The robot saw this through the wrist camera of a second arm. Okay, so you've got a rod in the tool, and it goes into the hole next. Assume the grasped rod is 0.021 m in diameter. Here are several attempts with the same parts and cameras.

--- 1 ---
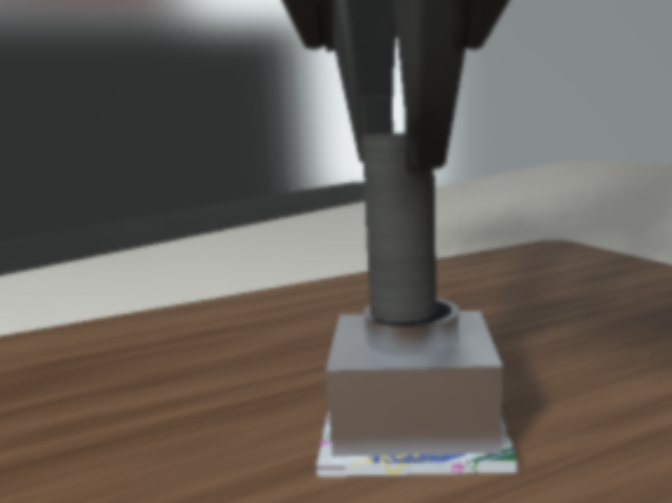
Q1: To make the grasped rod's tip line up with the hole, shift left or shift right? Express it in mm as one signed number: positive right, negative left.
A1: +2.5
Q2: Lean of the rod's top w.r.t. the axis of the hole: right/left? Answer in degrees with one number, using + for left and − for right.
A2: 0
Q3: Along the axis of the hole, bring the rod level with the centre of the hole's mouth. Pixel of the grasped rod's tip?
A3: (403, 312)
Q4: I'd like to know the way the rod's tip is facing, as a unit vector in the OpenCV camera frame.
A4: [0.04, 0.96, 0.28]

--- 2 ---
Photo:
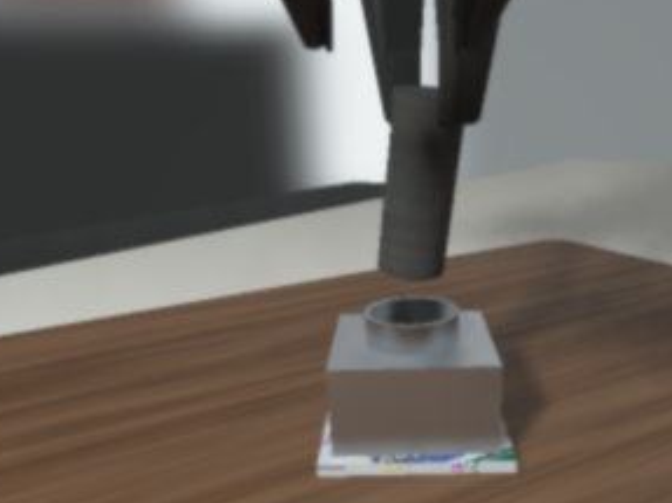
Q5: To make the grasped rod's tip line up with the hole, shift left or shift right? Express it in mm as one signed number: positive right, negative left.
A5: -0.2
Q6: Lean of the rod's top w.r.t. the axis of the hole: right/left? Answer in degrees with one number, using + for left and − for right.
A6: -7
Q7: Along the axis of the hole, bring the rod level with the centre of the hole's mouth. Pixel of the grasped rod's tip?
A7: (411, 307)
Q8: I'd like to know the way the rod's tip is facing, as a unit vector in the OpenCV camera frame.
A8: [-0.08, 0.90, 0.43]

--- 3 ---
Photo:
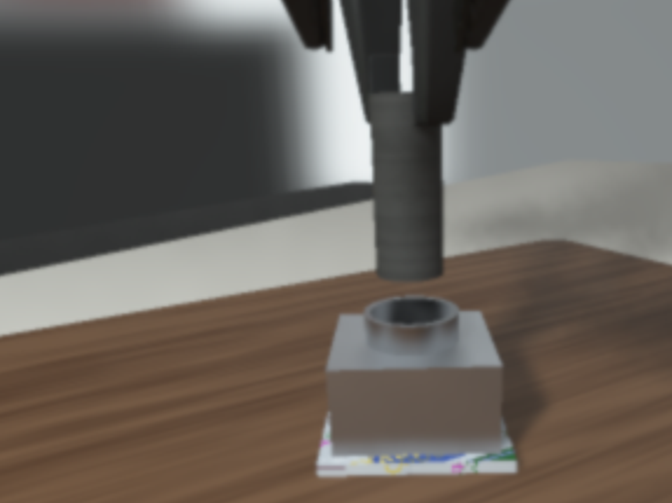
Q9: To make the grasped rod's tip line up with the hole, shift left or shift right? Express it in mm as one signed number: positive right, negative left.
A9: 0.0
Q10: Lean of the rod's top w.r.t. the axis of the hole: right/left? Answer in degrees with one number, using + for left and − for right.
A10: 0
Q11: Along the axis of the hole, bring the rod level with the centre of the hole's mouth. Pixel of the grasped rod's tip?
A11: (411, 310)
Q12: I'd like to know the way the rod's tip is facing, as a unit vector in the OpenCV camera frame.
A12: [0.04, 0.96, 0.28]

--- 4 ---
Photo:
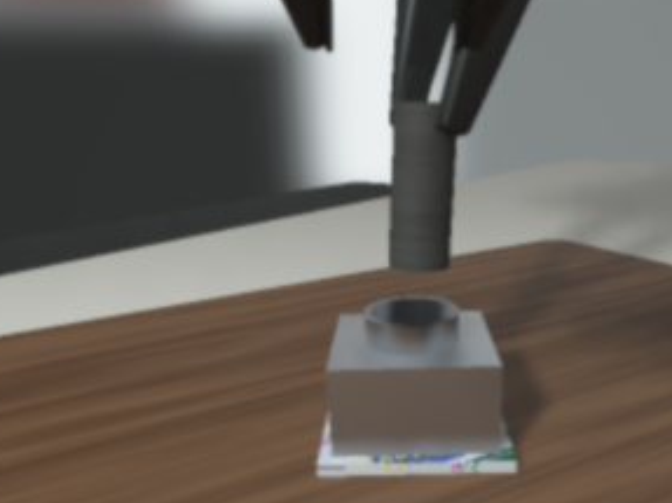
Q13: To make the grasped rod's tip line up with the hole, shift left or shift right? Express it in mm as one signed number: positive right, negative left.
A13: -2.9
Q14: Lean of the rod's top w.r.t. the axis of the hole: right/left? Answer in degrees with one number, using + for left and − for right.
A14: -4
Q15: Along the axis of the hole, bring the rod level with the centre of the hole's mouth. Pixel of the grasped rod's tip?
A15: (419, 291)
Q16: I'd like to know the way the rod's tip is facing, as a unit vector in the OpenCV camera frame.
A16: [-0.03, 0.96, 0.28]

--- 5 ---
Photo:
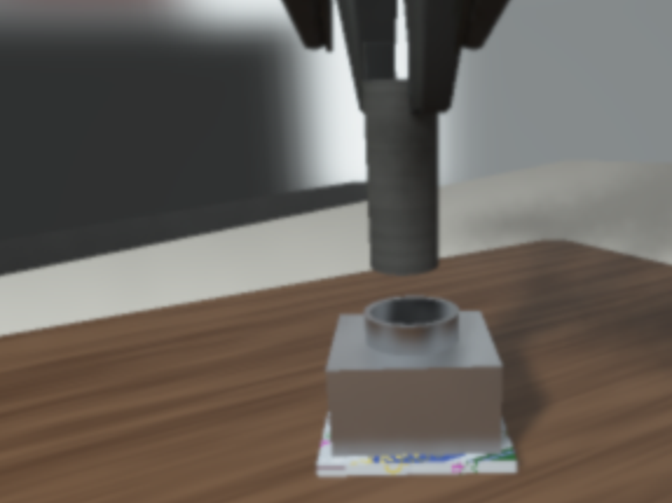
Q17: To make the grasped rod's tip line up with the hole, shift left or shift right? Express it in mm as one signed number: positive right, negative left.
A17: +1.6
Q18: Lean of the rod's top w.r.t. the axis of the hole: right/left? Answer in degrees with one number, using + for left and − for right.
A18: 0
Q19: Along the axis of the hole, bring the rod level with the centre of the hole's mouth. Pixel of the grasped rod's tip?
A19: (406, 313)
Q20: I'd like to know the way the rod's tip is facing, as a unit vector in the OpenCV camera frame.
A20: [0.04, 0.94, 0.34]

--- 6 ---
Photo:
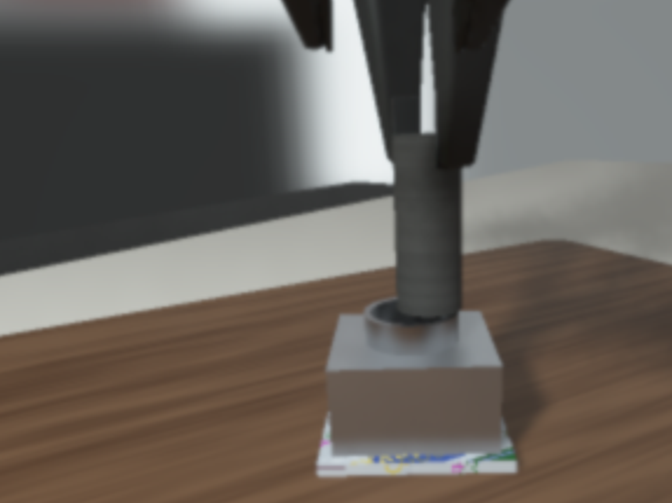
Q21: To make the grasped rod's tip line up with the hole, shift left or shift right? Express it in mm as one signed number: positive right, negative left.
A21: -5.9
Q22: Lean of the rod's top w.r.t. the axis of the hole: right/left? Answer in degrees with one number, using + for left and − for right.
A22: 0
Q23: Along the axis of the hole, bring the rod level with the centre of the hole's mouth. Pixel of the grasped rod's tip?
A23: (429, 307)
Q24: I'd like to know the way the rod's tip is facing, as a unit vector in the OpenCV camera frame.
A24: [0.04, 0.96, 0.26]

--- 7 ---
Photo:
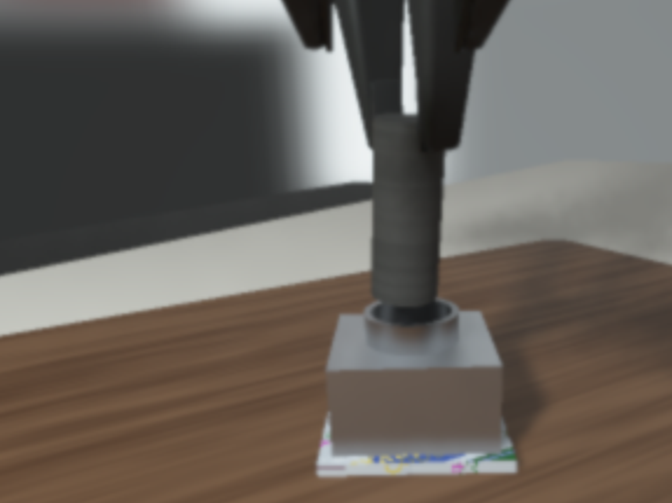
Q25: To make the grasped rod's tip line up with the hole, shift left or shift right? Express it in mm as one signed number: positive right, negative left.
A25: +1.9
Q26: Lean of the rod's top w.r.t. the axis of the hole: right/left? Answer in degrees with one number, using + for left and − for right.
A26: -3
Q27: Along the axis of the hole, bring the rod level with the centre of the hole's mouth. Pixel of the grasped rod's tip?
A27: (405, 309)
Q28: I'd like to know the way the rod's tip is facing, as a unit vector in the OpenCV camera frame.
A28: [-0.01, 0.92, 0.38]

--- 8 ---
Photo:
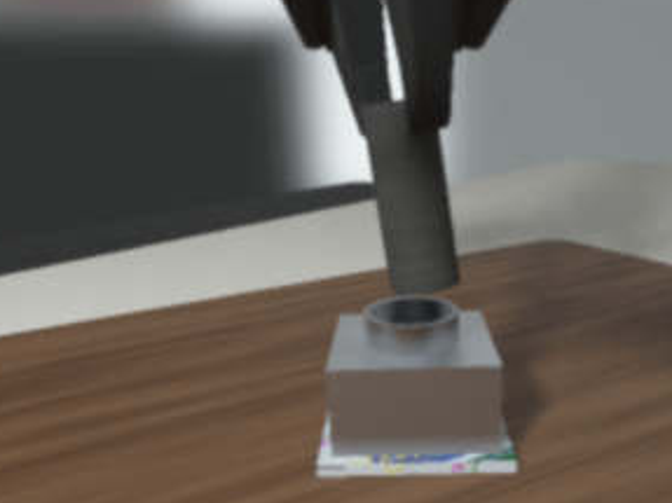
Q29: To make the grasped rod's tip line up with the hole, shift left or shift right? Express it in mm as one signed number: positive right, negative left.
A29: -4.5
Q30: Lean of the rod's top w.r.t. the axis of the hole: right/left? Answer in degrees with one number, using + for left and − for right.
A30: +7
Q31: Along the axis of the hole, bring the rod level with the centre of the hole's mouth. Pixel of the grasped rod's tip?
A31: (426, 317)
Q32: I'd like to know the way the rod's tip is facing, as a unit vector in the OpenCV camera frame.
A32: [0.17, 0.95, 0.27]
